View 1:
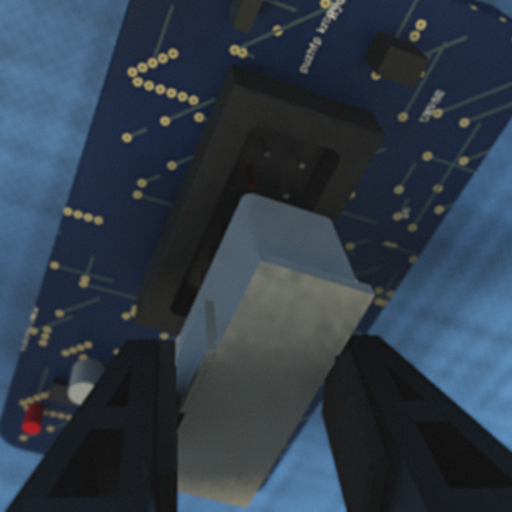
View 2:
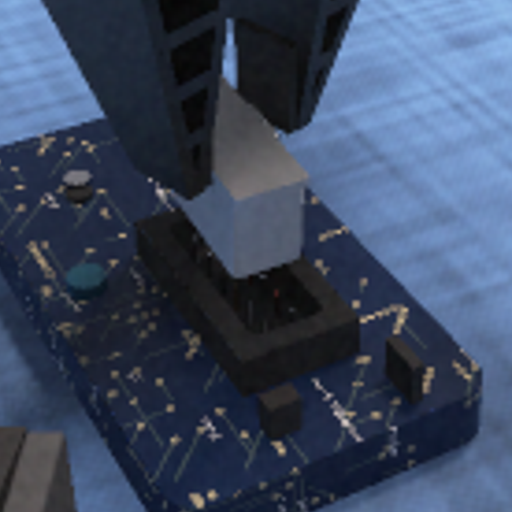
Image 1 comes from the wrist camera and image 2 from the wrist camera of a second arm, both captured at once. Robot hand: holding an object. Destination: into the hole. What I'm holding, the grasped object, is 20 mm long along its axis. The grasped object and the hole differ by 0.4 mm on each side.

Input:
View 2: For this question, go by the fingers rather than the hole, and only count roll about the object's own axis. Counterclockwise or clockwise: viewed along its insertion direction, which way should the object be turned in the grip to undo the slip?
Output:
It should be turned counterclockwise in the grip.

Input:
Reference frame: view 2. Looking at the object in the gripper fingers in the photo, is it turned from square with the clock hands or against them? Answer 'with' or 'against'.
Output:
with

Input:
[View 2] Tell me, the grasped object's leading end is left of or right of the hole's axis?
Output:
left

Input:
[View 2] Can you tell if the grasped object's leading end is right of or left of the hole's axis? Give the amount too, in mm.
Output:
left, 3.1 mm

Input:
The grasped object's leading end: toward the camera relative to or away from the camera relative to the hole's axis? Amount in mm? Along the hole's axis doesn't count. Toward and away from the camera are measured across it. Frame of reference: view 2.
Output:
away, 5.8 mm

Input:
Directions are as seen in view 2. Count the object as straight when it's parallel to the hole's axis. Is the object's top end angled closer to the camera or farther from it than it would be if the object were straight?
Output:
It's angled closer to the camera.

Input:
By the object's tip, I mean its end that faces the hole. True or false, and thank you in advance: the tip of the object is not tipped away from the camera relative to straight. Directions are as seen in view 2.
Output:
False

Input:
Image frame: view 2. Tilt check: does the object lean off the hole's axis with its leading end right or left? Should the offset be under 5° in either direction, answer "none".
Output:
none

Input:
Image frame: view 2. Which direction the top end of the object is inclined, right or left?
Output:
It is inclined to the right.

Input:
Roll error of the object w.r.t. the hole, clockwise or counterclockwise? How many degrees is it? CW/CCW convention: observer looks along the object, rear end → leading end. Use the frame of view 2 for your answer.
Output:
clockwise, 0.3°
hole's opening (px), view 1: (248, 239)
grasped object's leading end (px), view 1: (240, 306)
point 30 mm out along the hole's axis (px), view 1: (268, 376)
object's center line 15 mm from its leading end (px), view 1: (249, 373)
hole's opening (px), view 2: (242, 266)
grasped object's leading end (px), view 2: (224, 210)
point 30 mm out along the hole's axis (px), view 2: (237, 138)
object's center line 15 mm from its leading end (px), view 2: (224, 148)
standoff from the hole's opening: 9.6 mm
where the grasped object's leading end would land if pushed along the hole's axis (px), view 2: (225, 249)
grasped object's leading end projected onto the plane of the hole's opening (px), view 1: (236, 269)
